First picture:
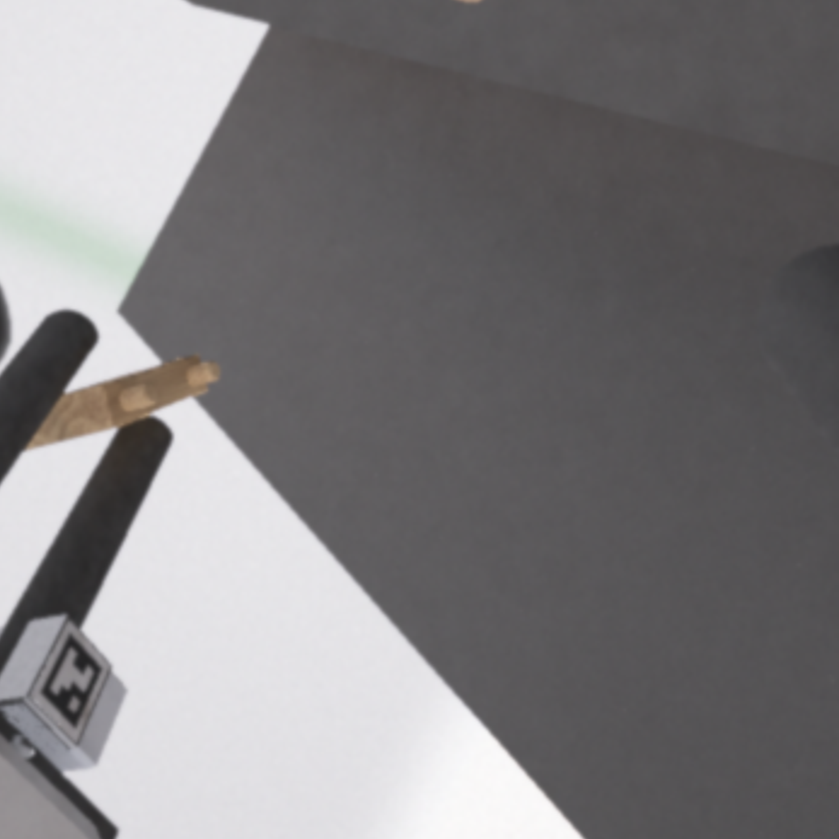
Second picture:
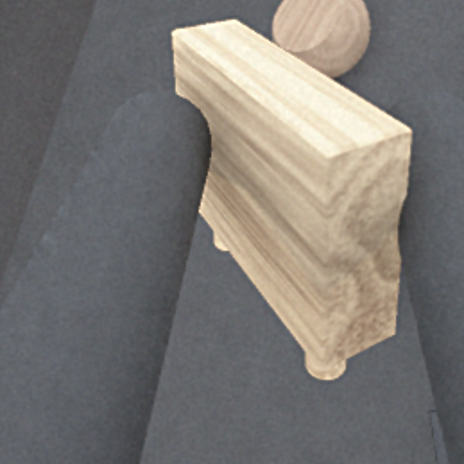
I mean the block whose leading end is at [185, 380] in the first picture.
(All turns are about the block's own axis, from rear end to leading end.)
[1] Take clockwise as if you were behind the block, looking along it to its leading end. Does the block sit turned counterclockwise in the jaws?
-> yes
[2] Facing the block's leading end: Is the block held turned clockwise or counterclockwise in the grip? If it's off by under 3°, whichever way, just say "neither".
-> clockwise
